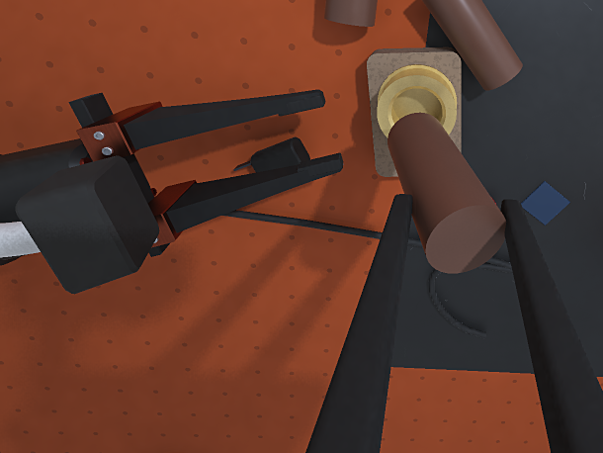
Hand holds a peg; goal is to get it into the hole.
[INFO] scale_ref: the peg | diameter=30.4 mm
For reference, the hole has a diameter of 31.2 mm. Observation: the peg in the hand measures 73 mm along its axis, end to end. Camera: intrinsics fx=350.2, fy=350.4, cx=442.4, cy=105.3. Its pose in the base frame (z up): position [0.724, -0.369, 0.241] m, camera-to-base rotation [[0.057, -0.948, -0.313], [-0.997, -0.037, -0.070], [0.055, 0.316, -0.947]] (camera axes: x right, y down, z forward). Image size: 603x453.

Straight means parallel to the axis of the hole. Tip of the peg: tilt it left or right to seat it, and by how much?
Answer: Right by 15.4°
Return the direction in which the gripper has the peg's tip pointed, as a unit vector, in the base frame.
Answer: [0.10, 0.26, -0.96]
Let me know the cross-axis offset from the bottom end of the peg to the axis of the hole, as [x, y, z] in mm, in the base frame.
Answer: [2.8, 0.1, 0.0]
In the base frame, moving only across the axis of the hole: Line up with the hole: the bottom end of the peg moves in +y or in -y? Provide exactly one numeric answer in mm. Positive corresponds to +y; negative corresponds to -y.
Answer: 0
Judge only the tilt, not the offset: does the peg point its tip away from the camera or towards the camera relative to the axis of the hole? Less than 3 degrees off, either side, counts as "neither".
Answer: towards
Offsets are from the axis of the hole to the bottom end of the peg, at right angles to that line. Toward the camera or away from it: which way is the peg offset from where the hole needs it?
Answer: Away
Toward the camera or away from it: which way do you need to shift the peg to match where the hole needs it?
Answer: Toward
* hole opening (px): (416, 114)
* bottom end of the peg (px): (416, 138)
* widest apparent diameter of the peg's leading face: 58 px
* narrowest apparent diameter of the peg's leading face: 48 px
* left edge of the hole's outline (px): (391, 112)
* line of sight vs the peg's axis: 32.8 degrees
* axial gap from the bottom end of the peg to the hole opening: 30 mm
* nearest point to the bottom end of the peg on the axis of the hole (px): (416, 133)
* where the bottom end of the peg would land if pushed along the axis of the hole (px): (417, 118)
